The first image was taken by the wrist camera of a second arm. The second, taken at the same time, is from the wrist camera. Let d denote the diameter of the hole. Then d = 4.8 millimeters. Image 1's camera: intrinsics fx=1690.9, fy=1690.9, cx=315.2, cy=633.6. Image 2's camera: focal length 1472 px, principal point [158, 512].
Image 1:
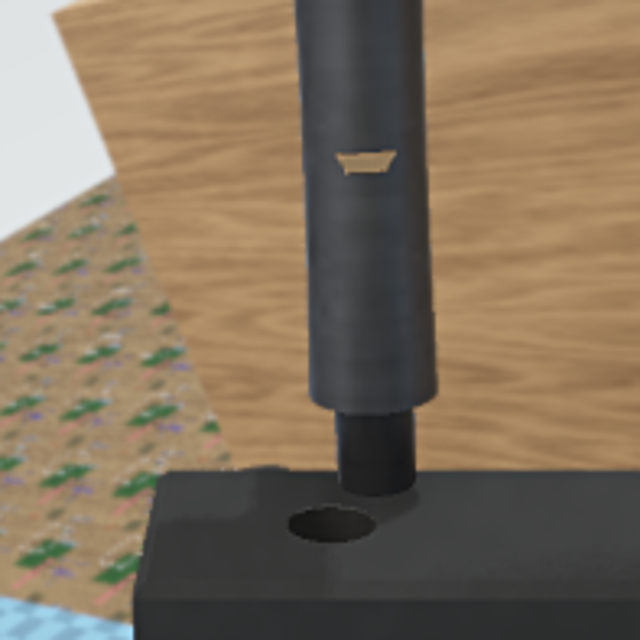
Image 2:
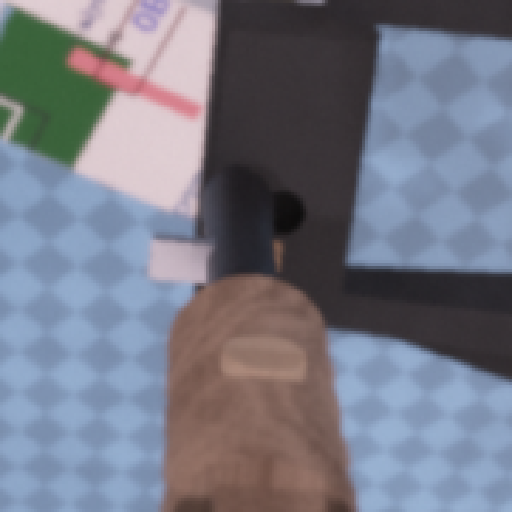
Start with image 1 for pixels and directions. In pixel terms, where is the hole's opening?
[331, 523]
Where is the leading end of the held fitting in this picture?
[377, 481]
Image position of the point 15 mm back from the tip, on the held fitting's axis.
[367, 219]
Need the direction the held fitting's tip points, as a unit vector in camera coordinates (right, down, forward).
[0.05, 0.89, 0.46]
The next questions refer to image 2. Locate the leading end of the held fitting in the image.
[235, 184]
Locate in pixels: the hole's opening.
[282, 213]
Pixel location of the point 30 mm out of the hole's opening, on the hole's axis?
[304, 317]
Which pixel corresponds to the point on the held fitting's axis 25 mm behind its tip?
[242, 279]
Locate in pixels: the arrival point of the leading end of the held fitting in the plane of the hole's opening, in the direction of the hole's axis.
[235, 184]
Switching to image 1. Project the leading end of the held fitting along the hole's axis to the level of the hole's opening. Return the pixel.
[377, 486]
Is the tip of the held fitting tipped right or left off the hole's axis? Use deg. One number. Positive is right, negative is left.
3.0
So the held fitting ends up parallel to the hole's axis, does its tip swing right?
No
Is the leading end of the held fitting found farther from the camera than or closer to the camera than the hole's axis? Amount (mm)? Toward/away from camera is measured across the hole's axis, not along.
5 mm farther
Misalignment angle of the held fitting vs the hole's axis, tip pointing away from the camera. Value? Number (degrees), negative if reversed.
-0.2
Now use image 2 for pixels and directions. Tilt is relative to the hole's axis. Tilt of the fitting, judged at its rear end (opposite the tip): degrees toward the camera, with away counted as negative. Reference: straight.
-2.8°
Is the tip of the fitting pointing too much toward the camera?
Yes
